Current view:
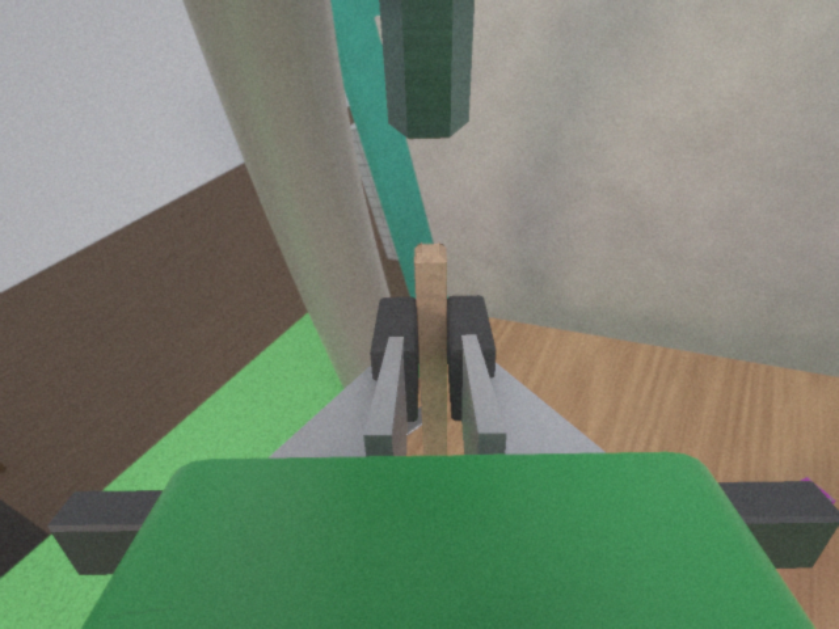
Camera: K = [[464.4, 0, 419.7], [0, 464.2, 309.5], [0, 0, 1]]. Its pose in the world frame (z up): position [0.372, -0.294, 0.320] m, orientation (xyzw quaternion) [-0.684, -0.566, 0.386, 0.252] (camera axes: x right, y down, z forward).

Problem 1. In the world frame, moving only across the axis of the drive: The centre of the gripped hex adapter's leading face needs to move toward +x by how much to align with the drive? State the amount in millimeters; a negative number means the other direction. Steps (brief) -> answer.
Move to the right ≈ -0.2 mm, along [0.07, 0.98, -0.21]
Move further from the camera ≈ 2.1 mm, along [-1.00, 0.07, -0.01]
x: -0.2 × 0.07 + 2.1 × -1.0 = -2.1 mm
Final answer: -2.1
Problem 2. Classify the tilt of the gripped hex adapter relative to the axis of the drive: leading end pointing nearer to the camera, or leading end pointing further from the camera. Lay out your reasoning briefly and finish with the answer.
If it were straight, the gripped hex adapter would be seen about 76° from end-on
It's seen about 67° from end-on
Its back end leans 76 - 67 = 9° nearer to the camera, so its leading end points further from the camera
Final answer: Further
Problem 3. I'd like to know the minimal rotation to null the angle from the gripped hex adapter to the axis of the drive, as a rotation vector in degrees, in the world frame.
[0, -9, 2]
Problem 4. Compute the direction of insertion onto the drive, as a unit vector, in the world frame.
[0.00, -0.21, -0.98]
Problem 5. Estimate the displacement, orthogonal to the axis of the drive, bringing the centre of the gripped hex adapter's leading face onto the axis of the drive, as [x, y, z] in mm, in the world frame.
[-2.1, 0.0, 0.0]
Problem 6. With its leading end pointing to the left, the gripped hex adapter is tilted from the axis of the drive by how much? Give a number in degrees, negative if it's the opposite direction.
1
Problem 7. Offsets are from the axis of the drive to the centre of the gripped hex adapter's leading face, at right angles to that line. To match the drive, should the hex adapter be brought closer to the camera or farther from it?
Farther
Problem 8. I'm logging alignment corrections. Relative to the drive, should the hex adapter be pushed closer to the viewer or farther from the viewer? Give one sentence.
It should be pushed farther from the viewer.
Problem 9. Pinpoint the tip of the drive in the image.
(430, 248)
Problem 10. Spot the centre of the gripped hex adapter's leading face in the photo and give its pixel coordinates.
(428, 124)
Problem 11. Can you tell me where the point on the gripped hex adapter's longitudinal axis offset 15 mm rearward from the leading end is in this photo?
(427, 18)
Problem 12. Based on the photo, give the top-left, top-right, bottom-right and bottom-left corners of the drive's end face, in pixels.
(417, 242), (443, 241), (444, 254), (417, 254)
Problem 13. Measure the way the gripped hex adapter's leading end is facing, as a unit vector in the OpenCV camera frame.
[0.03, 0.71, 0.70]
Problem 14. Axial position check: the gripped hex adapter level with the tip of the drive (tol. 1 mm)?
No
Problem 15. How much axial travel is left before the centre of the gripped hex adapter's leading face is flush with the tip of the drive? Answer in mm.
23.8 mm
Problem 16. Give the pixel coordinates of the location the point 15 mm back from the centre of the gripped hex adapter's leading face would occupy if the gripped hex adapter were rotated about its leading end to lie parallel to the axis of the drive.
(426, 15)
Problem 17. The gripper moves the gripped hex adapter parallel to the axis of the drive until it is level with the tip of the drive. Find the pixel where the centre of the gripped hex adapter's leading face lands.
(431, 253)
